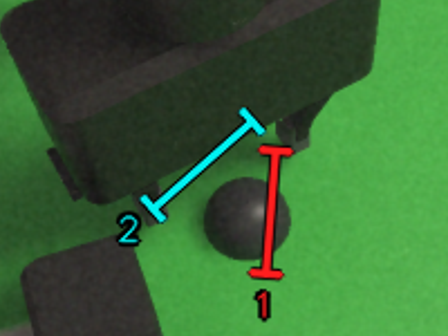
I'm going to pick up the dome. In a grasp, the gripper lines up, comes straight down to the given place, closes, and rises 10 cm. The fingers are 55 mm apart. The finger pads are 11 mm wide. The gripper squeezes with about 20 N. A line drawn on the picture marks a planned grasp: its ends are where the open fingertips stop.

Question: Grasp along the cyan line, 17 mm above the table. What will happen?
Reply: The fingers miss it, and close on air.
